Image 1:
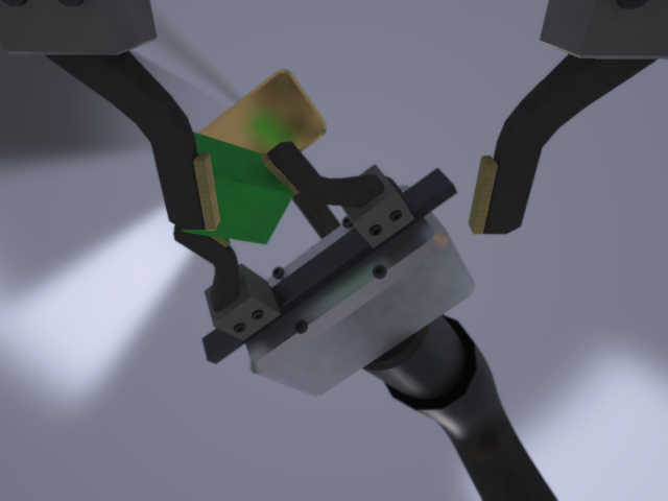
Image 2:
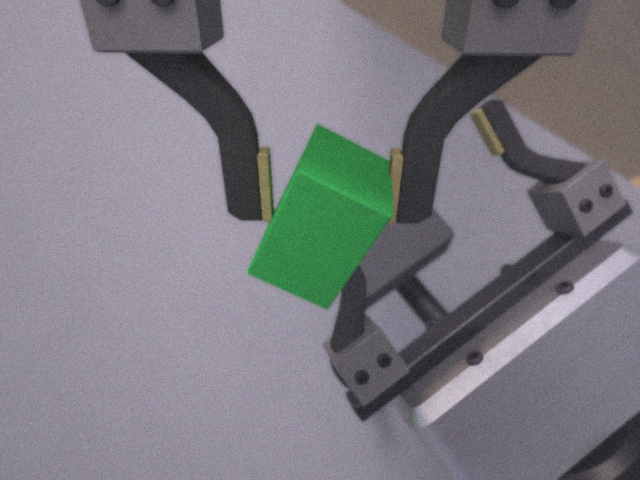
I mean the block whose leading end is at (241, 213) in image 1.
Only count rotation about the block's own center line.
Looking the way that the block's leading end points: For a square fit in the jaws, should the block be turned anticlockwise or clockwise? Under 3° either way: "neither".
anticlockwise
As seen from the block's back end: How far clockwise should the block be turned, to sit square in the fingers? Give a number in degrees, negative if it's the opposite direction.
-25
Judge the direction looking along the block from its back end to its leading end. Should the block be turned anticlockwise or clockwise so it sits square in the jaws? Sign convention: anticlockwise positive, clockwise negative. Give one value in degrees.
+25
